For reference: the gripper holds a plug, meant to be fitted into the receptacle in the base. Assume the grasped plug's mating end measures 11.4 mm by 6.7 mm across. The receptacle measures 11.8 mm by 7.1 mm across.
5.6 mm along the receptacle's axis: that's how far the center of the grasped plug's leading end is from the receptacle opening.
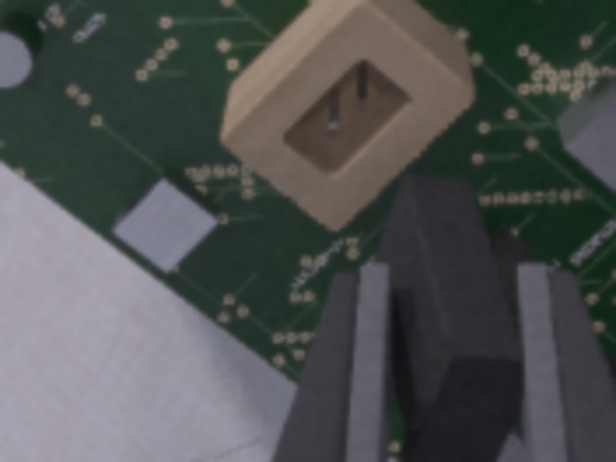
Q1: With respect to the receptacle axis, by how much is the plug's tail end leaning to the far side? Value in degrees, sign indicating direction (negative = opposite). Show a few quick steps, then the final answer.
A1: Leading end at (419, 224)
20 mm back along its center line: (468, 412)
If it were straight, that would be at (431, 386)
The difference has a component of 31.8 px to the far side
At about 10.94 px/mm, that's 31.8 / 10.94 = 2.9 mm
Its tail end leans asin(2.9 / 20) = 8° that way, so its leading end points to the near side
So: +8

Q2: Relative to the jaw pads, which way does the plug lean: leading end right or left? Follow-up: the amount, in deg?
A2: left, 12°

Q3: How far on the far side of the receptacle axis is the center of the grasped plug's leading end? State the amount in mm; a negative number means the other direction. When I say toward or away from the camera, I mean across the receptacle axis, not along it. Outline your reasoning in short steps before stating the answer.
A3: Leading end at (419, 224), receptacle at (347, 119)
Gap along the axis ≈ 5.6 mm
Pushed straight in, it lands at (417, 188)
Its miss has a component of 71.4 px to the far side
Scale that way ≈ 9.25 px/mm
Offset = 71.4 / 9.25 = 7.7 mm
So: +7.7

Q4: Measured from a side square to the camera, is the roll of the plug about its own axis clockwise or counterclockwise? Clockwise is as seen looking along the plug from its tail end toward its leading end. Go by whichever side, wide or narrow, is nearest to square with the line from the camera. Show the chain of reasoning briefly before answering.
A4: Across its leading end, its midline runs from (385, 220) to (453, 228)
Square to the camera, that would run from (385, 234) to (454, 214)
So it's rolled about 28° clockwise
So: clockwise

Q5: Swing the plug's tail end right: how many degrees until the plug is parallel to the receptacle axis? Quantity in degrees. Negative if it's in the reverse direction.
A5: -8

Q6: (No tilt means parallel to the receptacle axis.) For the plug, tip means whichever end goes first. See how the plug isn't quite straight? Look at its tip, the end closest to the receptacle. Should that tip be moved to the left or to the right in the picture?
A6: Right

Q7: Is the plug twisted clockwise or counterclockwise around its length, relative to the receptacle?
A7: counterclockwise

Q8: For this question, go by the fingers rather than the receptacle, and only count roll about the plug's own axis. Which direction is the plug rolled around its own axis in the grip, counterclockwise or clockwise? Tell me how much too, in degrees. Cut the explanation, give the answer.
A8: clockwise, 19°

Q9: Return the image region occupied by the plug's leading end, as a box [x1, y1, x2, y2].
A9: [368, 171, 471, 275]

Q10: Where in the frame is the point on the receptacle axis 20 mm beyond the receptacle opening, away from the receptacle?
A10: (344, 255)

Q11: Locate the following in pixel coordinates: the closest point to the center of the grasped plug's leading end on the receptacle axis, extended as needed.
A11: (347, 153)

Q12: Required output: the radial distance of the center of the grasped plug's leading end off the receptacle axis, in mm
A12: 10.1 mm
